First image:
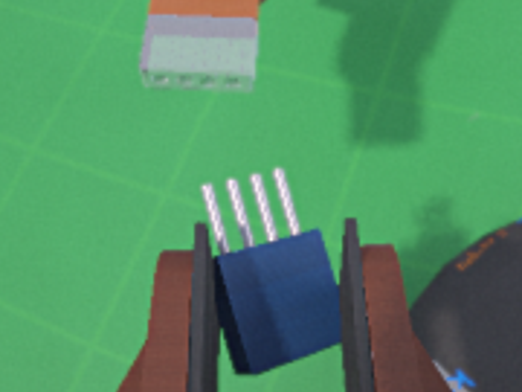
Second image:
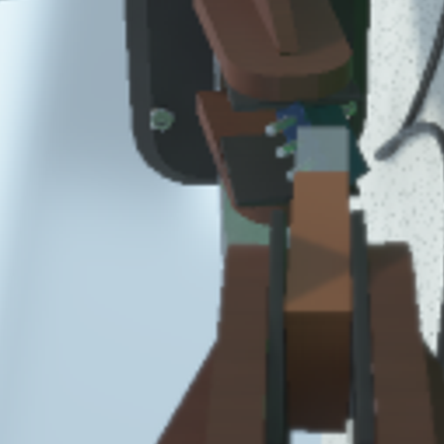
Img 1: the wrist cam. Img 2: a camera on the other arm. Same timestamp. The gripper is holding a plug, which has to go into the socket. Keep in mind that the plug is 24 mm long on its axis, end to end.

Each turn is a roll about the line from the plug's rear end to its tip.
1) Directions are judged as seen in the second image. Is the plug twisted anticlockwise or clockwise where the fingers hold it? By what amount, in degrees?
anticlockwise, 32°
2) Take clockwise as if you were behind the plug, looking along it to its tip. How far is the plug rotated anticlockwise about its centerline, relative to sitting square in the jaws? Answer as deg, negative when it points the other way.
-32
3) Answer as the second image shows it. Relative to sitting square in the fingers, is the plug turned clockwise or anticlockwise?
anticlockwise
